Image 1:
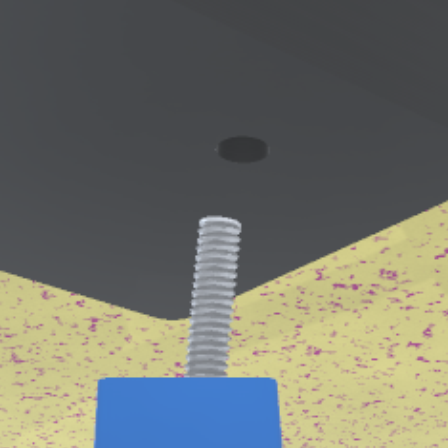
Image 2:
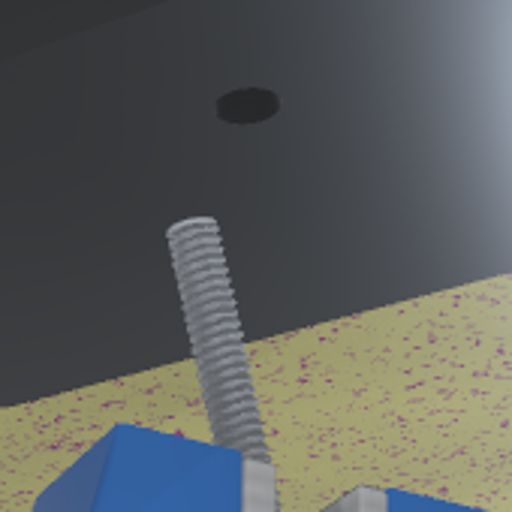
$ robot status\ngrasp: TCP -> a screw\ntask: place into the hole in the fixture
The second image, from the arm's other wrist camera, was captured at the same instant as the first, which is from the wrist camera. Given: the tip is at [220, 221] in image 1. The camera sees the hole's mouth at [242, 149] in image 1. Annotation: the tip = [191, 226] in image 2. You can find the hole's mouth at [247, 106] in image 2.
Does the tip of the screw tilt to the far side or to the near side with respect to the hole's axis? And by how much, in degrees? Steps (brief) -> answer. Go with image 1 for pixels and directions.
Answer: If it were straight, the screw would be seen about 64° from end-on
It's seen about 75° from end-on
Its tail end leans 75 - 64 = 11° to the far side, so its tip points to the near side
So: 11° to the near side
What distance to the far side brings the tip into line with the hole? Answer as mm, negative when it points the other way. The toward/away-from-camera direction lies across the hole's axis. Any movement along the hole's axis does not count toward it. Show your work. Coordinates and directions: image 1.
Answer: Image 1: tip at [220, 221], hole at [242, 149]
Image 2: tip at [191, 226], hole at [247, 106]
Let g be the gap along the axis, d the offset away from image 1's camera, and s the offset to the right in image 1
s ≈ -2.0 mm
In image 1 it looks 6.6 mm out along the axis: 0.87 g + 0.49 d = 6.6
In image 2 it looks -5.1 mm across the axis (right is positive): 0.85 d + 0.52 s = -5.1
Solving: g = 10.3 mm, d = -4.8 mm
So: 4.8
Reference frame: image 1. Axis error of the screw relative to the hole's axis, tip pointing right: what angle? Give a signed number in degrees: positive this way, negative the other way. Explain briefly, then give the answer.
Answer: Tip at [220, 221]
10 mm back along its center line: [209, 330]
If it were straight, that would be at [217, 325]
The difference has a component of 7.7 px left
At about 11.41 px/mm, that's 7.7 / 11.41 = 0.7 mm
Its tail end leans asin(0.7 / 10) = 4° that way, so its tip points right
So: 4
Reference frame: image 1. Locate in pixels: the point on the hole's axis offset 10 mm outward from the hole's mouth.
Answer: [241, 241]
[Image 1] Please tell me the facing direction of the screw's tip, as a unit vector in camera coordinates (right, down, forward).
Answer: [0.11, -0.94, 0.34]
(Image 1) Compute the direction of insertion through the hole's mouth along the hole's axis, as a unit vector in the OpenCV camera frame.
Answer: [0.05, -0.86, 0.50]
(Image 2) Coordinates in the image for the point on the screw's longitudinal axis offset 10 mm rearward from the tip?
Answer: [220, 356]
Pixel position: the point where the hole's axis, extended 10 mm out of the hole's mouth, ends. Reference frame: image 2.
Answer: [260, 220]
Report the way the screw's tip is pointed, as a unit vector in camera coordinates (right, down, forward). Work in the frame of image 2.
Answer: [-0.22, -0.89, 0.39]
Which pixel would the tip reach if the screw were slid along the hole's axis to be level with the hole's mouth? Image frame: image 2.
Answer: [181, 108]
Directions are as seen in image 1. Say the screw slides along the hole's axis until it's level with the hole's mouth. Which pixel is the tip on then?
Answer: [223, 124]
